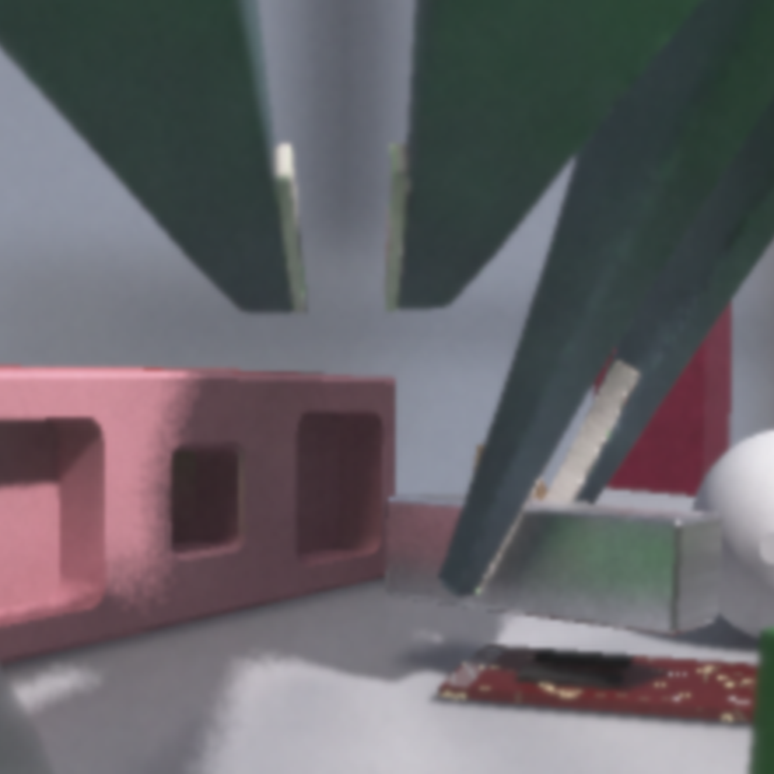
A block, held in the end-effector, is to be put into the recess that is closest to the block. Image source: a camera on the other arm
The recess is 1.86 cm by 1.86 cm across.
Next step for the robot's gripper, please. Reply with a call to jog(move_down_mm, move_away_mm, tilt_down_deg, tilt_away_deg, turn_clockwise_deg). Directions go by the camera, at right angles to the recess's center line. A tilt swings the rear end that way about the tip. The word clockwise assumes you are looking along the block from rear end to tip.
jog(-4.4, -0.1, 0, 6, -1)
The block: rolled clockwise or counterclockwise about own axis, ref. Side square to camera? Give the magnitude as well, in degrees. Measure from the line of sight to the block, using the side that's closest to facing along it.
8° counterclockwise
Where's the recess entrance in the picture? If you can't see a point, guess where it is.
(209, 499)
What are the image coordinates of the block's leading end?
(414, 543)
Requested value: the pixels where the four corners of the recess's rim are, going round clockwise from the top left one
(174, 450), (242, 447), (242, 545), (175, 555)
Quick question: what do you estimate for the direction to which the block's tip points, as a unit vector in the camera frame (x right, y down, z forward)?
[-0.75, -0.09, 0.65]
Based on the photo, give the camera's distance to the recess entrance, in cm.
21.0 cm
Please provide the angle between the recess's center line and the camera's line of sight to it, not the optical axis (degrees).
49
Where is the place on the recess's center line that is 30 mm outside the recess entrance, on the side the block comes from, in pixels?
(344, 509)
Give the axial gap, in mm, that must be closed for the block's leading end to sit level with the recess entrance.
43.9 mm
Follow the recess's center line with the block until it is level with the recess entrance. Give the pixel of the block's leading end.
(208, 524)
